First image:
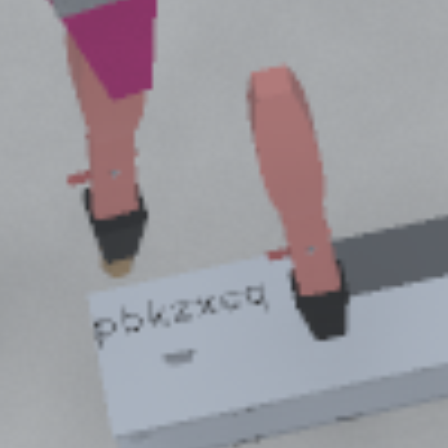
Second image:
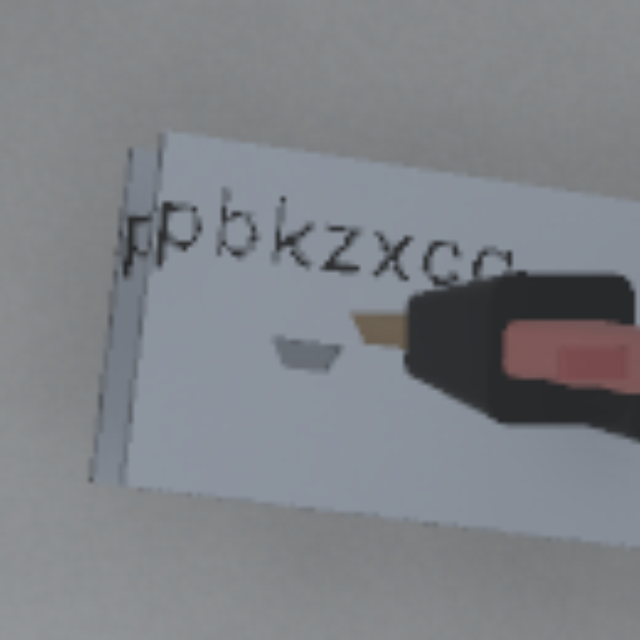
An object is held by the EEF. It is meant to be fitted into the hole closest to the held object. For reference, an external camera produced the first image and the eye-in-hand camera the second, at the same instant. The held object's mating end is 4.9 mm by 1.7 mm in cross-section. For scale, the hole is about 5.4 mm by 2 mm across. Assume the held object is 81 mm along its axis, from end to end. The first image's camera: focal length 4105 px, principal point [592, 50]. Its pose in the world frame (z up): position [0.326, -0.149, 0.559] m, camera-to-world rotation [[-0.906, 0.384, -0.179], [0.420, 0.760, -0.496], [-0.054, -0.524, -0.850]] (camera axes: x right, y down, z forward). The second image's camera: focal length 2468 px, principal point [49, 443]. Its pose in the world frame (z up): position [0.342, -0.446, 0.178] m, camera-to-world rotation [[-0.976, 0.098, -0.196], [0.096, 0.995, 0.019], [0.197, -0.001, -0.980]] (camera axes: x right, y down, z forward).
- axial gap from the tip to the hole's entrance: 28.2 mm
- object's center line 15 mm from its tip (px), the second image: [490, 340]
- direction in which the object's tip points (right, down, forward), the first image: [-0.07, 0.47, 0.88]

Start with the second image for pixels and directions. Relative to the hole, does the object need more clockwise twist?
Yes.

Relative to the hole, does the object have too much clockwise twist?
No.
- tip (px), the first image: [119, 275]
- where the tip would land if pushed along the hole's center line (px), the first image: [148, 364]
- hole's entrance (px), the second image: [306, 355]

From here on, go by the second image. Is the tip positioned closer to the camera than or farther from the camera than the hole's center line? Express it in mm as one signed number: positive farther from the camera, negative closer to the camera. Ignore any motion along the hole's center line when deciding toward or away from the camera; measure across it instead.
-4.7
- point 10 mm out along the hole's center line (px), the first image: [170, 327]
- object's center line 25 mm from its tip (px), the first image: [114, 199]
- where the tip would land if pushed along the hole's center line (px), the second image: [240, 345]

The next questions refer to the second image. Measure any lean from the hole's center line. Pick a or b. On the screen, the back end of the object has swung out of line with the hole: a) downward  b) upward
a

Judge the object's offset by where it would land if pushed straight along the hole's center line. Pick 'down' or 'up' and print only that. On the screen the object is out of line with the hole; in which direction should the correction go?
down
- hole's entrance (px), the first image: [179, 358]

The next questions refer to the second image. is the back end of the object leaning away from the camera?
yes

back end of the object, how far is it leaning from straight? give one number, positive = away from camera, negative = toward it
+5°
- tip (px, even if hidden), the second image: [371, 326]
